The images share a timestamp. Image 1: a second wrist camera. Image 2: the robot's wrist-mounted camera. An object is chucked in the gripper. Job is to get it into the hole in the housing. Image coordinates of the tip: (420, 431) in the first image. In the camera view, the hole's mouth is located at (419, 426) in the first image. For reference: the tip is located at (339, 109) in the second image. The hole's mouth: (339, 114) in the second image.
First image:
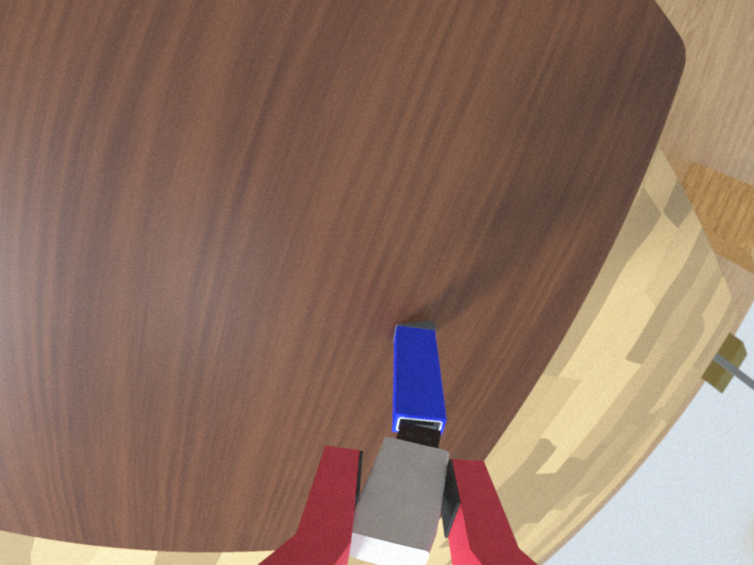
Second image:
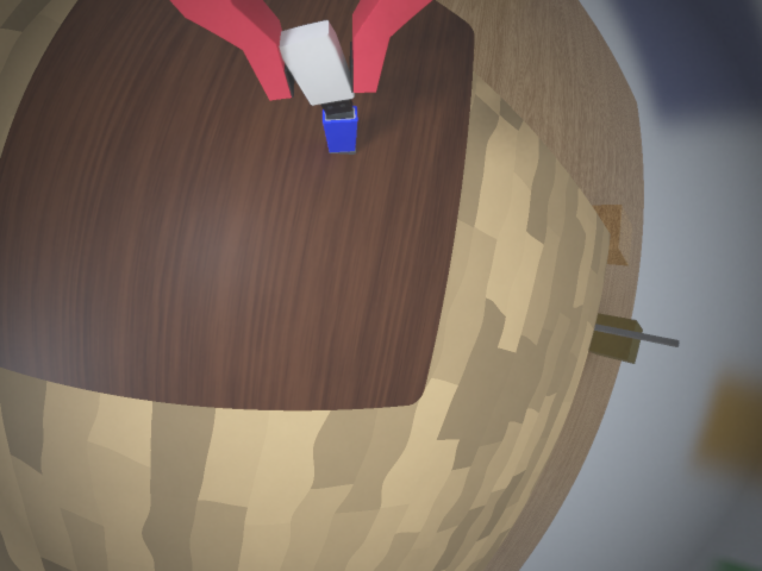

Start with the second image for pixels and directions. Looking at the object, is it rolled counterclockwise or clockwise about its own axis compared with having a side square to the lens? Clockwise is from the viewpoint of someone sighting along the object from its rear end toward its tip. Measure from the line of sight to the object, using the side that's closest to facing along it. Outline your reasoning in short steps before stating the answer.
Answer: Across its tip, its midline runs from (326, 111) to (353, 107)
Square to the camera, that would run from (326, 114) to (352, 103)
So it's rolled about 19° clockwise
Answer: clockwise
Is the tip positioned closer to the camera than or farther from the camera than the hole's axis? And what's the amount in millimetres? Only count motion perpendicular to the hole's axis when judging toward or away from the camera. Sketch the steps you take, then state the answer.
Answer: The second image: tip at (339, 109), hole at (339, 114)
The first image: tip at (420, 431), hole at (419, 426)
Let g be the gap along the axis, d the offset away from the second image's camera, and s the offset to the right in the second image
s ≈ 0.0 mm
In the second image it looks 2.1 mm out along the axis: 0.39 g + 0.92 d = 2.1
In the first image it looks 1.8 mm out along the axis: 0.71 g - 0.69 d + 0.14 s = 1.8
Solving: g = 3.4 mm, d = 0.9 mm
Answer: 0.9 mm farther
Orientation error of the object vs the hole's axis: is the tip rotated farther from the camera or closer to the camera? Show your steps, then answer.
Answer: Tip at (339, 109)
30 mm back along its center line: (319, 66)
If it were straight, that would be at (337, 76)
The difference has a component of 13.2 px farther from the camera
At about 2.3 px/mm, that's 13.2 / 2.3 = 5.7 mm
Its rear end leans asin(5.7 / 30) = 11° that way, so its tip points closer to the camera
Answer: closer
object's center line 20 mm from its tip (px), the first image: (409, 473)
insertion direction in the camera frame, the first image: [0.04, -0.43, 0.90]
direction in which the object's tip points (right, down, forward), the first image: [0.23, -0.22, 0.95]
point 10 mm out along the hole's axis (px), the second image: (339, 105)
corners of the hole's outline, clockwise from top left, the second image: (325, 110), (353, 108), (354, 118), (325, 119)
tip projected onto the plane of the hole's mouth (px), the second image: (339, 112)
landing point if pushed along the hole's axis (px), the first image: (419, 424)
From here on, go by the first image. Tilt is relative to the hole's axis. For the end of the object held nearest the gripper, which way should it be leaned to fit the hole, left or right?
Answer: right
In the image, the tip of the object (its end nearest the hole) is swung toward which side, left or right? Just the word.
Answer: right
